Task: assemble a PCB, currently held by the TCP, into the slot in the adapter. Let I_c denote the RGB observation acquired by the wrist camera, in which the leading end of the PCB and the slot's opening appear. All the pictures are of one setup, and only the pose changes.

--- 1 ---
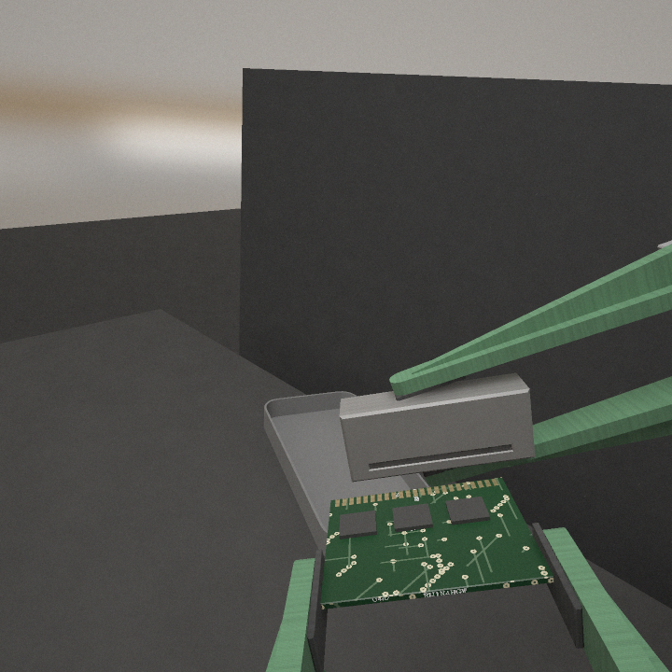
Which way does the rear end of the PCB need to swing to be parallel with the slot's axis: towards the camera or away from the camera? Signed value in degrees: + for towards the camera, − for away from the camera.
-3
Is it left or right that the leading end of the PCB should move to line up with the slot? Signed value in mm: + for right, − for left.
9.8
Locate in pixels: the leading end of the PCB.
(415, 491)
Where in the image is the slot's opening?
(440, 457)
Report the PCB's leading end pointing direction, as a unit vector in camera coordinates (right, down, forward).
[0.04, -0.23, 0.97]

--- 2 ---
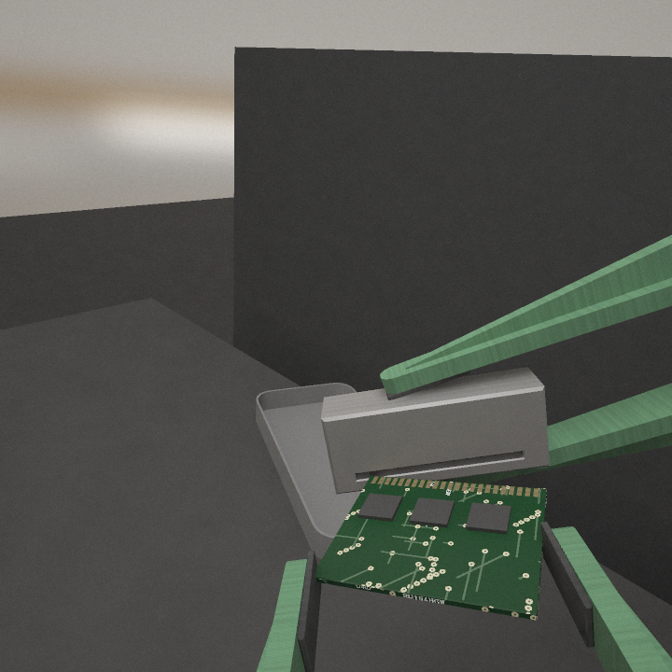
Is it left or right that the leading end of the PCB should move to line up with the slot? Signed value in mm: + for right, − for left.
-2.5
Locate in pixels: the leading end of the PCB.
(453, 483)
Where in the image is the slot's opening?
(438, 466)
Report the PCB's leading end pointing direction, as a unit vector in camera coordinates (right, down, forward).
[0.38, -0.34, 0.86]

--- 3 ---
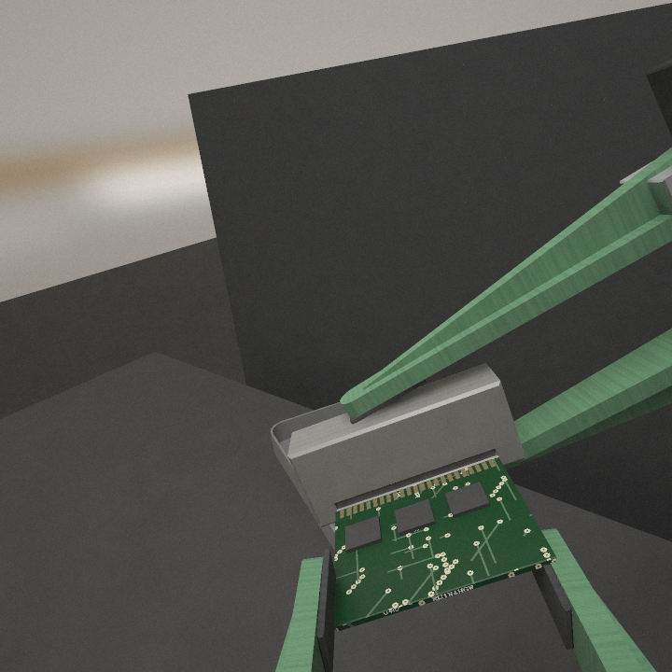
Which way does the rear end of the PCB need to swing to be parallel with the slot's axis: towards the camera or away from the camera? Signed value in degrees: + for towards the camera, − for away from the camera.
0
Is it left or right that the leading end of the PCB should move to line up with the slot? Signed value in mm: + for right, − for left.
0.0
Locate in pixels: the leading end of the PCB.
(416, 486)
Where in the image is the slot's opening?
(414, 480)
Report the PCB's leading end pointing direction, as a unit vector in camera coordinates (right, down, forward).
[0.01, -0.27, 0.96]

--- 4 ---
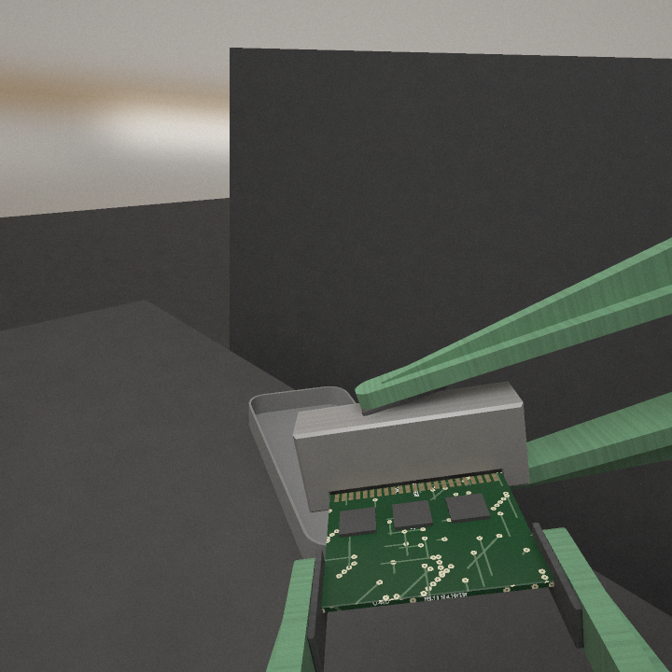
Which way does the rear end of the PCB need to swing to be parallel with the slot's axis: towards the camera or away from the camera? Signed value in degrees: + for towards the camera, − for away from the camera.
0
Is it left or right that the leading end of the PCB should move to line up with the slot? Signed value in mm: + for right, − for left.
0.0
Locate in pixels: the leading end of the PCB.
(415, 485)
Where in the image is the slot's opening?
(415, 484)
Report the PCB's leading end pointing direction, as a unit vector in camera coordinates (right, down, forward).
[0.04, -0.29, 0.96]

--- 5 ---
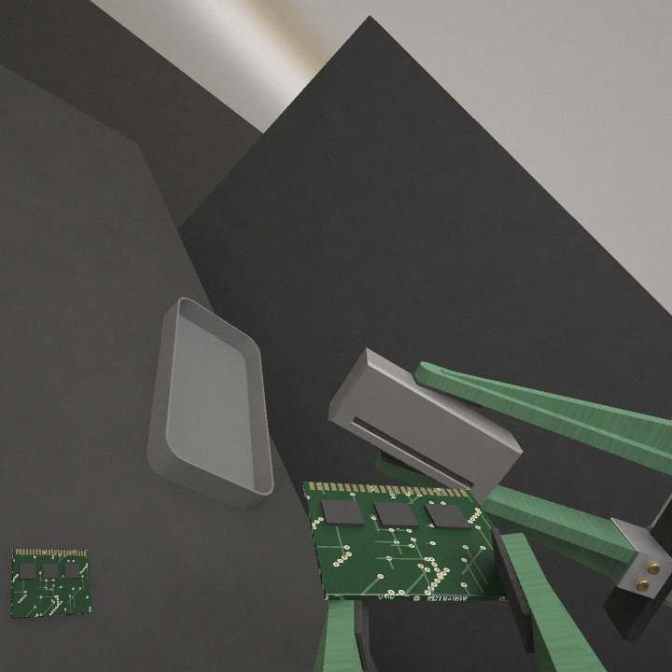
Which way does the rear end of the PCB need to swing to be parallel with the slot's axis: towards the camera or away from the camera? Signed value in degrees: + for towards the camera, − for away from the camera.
3
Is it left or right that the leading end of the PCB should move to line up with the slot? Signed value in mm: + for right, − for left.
9.8
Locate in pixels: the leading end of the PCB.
(388, 487)
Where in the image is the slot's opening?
(413, 453)
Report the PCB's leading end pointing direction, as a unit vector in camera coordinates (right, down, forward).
[-0.16, -0.29, 0.94]

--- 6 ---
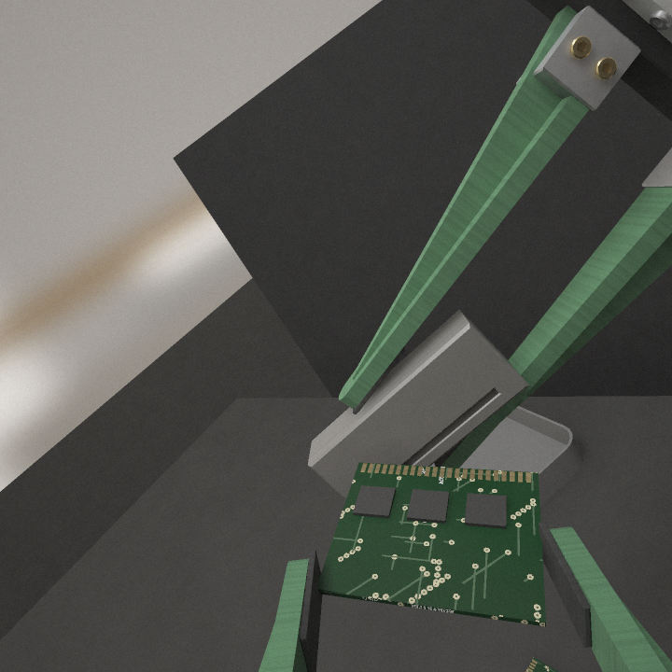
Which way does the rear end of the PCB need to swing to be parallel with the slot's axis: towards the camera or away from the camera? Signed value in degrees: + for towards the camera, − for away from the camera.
10
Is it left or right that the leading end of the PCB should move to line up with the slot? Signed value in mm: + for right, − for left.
-1.5
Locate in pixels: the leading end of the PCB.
(444, 468)
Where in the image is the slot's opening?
(431, 445)
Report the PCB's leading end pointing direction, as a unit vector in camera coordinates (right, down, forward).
[0.27, -0.50, 0.82]

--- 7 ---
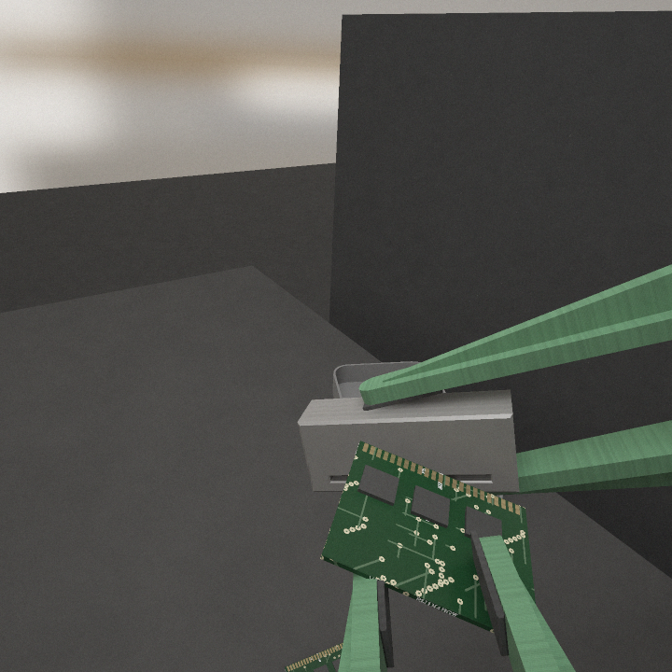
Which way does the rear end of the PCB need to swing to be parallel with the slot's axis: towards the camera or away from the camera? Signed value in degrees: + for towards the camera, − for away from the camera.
4
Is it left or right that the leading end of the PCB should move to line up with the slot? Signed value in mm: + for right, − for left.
-9.3
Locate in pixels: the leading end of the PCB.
(440, 475)
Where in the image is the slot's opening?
(406, 478)
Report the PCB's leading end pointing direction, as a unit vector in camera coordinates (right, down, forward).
[0.24, -0.42, 0.88]

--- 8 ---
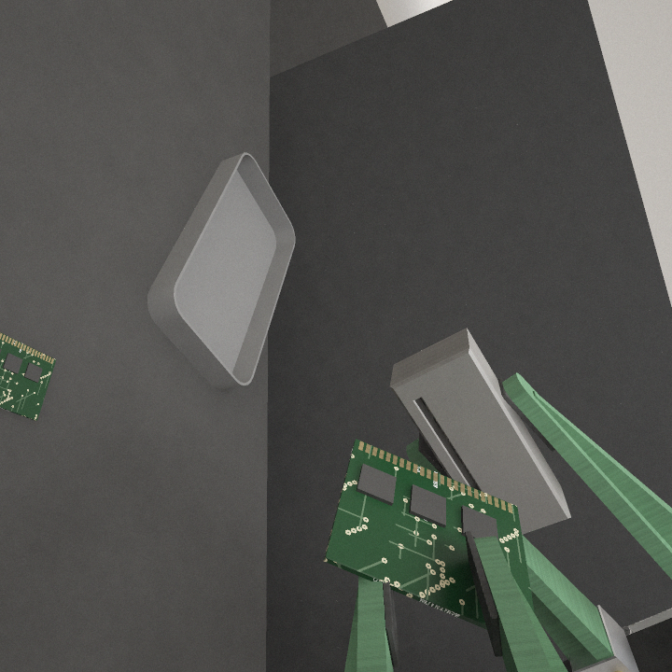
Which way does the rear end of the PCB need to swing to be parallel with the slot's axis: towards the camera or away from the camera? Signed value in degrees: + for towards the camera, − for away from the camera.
4
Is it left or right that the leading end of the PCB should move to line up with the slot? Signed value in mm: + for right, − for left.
6.8
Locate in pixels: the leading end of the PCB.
(435, 473)
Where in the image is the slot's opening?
(459, 463)
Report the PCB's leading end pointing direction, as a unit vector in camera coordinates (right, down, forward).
[0.19, -0.43, 0.88]
